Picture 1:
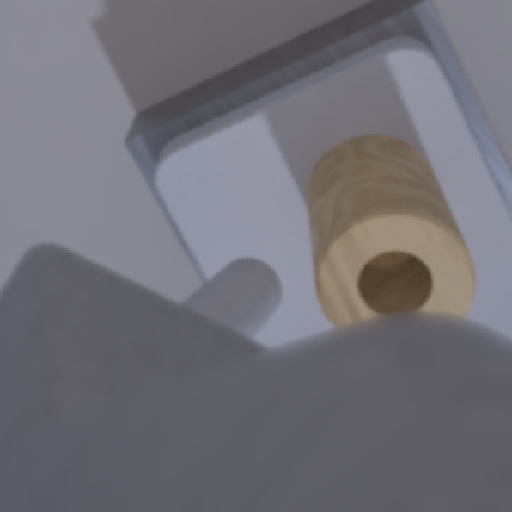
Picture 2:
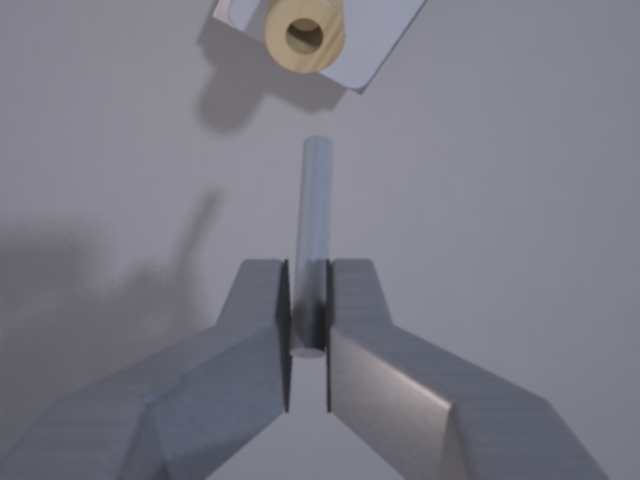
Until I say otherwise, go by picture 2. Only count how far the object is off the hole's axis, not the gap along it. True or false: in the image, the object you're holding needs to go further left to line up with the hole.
True
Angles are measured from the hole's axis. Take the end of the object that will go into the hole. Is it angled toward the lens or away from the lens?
Toward the lens
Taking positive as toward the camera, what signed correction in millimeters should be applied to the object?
+16.0 mm
